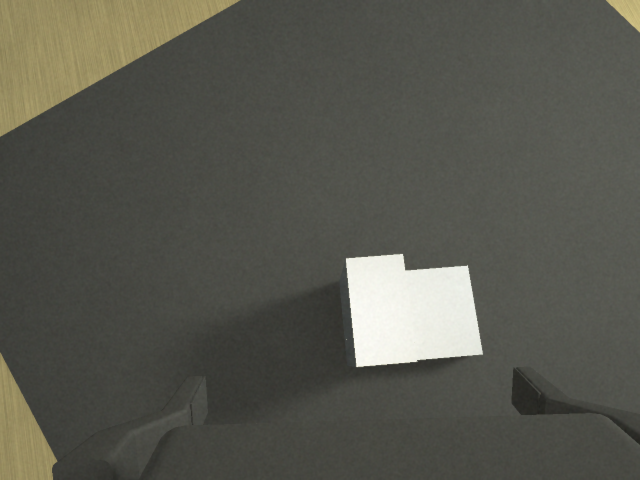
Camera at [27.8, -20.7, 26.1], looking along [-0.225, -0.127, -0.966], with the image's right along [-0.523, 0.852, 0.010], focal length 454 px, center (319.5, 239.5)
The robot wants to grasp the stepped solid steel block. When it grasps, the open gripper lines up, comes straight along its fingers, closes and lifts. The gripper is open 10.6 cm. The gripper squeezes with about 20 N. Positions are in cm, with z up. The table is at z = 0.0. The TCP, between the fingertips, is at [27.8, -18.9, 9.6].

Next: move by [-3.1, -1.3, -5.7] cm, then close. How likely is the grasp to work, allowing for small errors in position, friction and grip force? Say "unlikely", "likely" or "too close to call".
likely

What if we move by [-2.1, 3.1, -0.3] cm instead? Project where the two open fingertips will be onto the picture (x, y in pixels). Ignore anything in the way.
[314, 387] and [612, 379]

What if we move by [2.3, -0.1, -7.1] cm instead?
[211, 426] and [429, 419]
